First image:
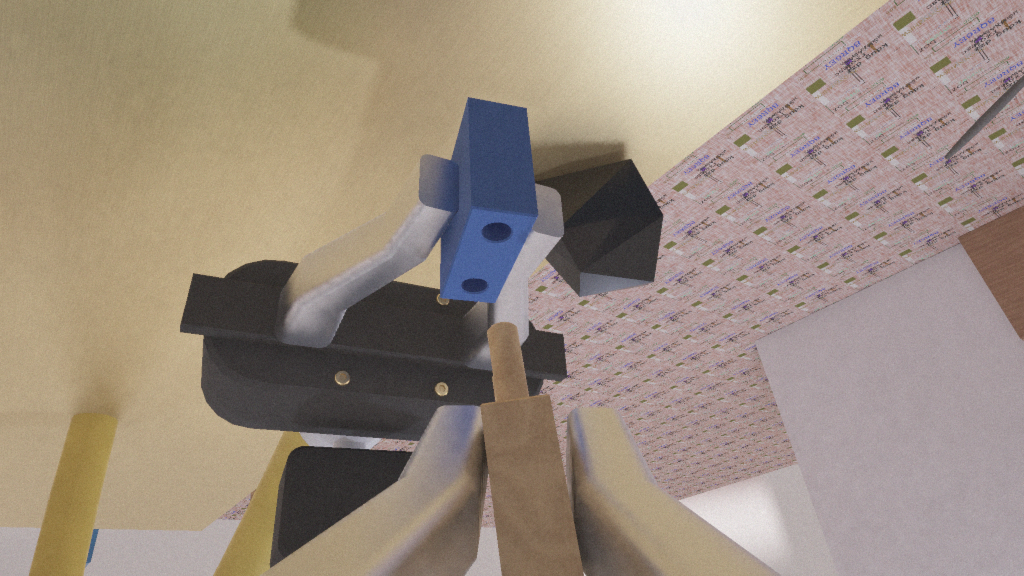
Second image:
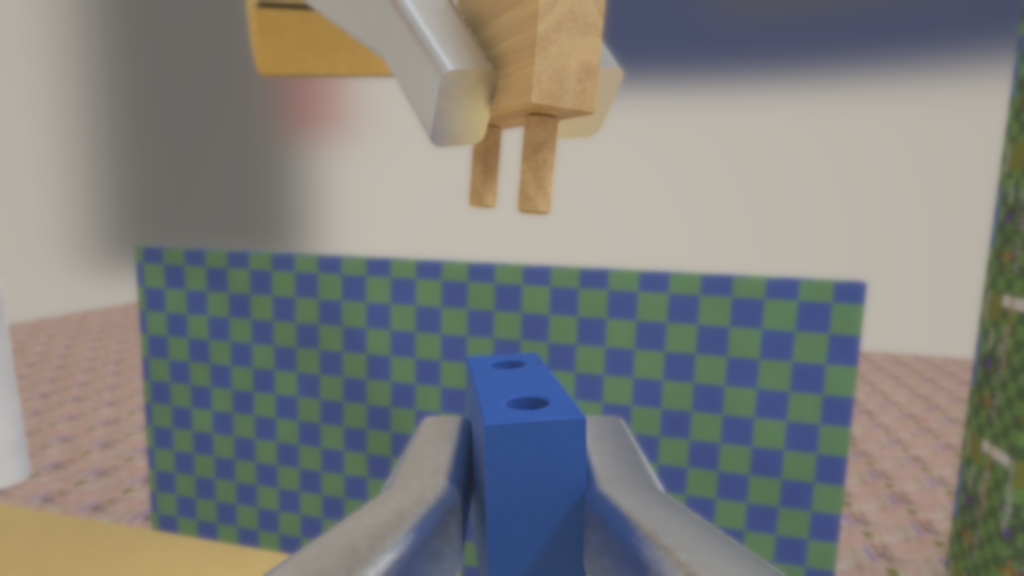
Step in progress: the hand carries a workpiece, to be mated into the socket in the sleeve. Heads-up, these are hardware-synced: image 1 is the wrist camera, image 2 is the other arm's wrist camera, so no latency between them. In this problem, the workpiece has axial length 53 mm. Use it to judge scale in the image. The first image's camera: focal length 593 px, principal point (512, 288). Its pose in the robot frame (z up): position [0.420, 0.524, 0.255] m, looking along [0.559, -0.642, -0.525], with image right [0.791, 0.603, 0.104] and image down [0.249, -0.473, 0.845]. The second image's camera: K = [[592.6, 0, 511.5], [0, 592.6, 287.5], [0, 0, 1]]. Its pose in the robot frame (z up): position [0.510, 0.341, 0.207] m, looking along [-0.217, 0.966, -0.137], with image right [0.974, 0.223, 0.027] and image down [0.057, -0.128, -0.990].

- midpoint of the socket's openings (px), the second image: (515, 380)
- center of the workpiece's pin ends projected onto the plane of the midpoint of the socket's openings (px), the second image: (508, 364)
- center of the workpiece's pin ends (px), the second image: (505, 210)
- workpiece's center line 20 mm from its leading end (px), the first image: (519, 455)
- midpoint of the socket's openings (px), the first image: (484, 261)
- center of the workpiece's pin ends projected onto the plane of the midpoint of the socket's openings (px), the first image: (496, 235)
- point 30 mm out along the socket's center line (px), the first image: (489, 381)

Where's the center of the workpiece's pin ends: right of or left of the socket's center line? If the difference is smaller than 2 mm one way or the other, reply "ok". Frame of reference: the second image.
ok
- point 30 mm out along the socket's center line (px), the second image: (512, 199)

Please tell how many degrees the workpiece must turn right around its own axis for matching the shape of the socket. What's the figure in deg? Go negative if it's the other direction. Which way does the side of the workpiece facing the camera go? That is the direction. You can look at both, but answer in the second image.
-16.9

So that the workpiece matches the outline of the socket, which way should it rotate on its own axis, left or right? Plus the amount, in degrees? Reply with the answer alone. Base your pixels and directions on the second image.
16.9° left
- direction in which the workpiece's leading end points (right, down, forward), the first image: [-0.15, -0.86, 0.49]
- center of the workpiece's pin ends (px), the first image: (503, 352)

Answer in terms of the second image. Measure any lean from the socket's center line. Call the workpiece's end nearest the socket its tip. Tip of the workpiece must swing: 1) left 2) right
2

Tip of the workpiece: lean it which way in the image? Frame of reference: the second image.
Right
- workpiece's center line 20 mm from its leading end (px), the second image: (514, 93)

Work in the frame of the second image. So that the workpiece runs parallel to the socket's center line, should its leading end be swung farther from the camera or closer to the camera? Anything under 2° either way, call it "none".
none

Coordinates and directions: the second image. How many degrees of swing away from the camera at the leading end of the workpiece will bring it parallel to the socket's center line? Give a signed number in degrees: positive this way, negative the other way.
-0.3

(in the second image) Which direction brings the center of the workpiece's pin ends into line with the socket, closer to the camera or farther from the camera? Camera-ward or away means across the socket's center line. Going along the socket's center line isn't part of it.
closer

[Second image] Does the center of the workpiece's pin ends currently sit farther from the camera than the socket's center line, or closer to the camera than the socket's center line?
farther

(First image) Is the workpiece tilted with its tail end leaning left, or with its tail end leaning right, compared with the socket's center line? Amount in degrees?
5.1° right

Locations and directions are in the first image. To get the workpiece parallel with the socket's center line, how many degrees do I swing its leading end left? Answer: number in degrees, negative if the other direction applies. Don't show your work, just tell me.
-5.1
